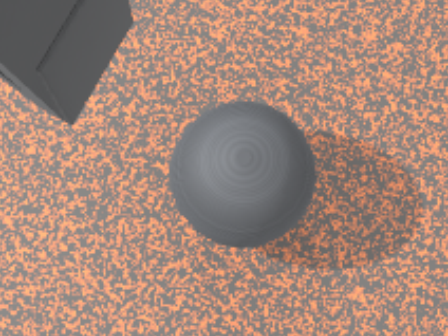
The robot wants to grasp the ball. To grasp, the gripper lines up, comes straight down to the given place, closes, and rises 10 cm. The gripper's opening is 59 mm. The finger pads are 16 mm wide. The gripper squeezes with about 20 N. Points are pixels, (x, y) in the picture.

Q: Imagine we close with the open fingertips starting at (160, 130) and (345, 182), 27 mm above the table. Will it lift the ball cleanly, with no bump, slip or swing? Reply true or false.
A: true
